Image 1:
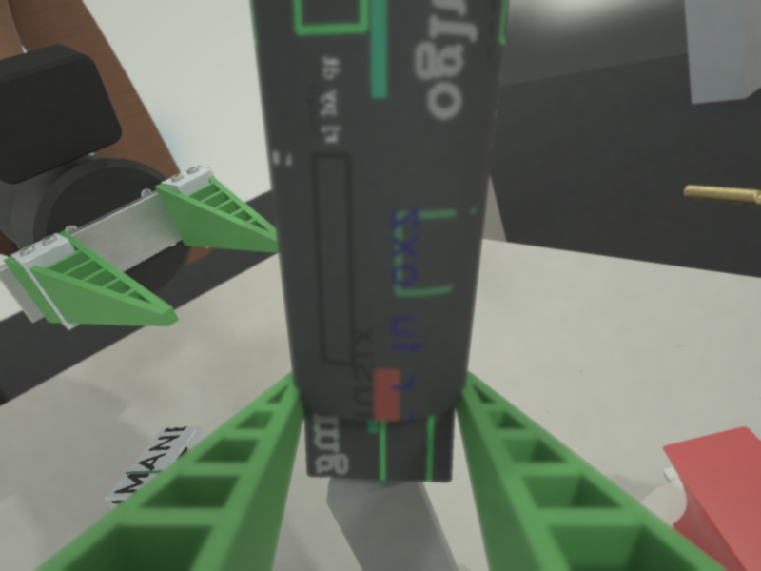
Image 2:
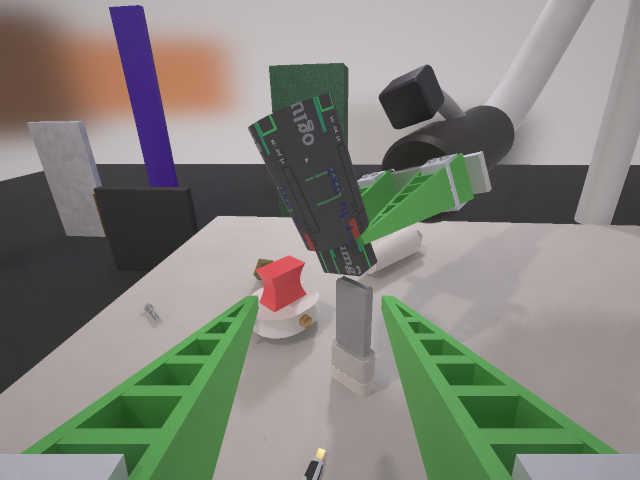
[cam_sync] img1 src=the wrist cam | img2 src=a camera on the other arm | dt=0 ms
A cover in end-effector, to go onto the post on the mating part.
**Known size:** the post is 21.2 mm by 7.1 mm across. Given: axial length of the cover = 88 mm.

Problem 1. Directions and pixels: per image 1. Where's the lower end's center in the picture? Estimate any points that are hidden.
(380, 457)

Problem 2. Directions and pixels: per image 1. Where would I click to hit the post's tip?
(368, 474)

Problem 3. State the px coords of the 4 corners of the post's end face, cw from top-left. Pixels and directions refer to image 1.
(328, 476), (408, 454), (410, 473), (326, 495)

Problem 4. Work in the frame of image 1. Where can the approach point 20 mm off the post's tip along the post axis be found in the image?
(337, 408)

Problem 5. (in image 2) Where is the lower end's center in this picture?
(350, 267)

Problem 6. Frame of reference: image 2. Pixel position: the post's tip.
(354, 282)

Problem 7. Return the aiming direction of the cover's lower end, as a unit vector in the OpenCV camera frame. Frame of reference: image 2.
[0.36, 0.89, 0.27]

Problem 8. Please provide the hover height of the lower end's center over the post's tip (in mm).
6 mm

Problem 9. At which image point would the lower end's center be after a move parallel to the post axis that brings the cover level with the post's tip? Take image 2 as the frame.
(349, 277)

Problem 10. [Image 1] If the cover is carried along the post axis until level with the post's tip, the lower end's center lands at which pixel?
(390, 478)

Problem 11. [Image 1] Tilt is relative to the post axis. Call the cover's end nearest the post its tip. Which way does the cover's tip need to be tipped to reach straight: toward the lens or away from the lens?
Away from the lens, by 3°.

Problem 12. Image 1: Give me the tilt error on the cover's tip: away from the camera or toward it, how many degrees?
Toward the camera, 3°

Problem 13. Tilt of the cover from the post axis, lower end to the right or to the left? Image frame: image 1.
Left

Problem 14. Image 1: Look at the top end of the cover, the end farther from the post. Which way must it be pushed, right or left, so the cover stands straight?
Left

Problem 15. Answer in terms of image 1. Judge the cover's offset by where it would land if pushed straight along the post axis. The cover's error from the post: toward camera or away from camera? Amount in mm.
Toward camera, 4 mm.

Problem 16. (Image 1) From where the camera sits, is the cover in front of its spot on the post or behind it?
in front

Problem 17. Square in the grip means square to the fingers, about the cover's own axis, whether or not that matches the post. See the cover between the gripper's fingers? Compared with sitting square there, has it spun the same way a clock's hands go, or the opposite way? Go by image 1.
It has spun the same way as a clock's hands, by 4°.

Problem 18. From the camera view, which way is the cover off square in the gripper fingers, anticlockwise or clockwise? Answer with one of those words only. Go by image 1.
clockwise

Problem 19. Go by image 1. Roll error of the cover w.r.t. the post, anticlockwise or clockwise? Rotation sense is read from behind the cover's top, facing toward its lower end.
Clockwise
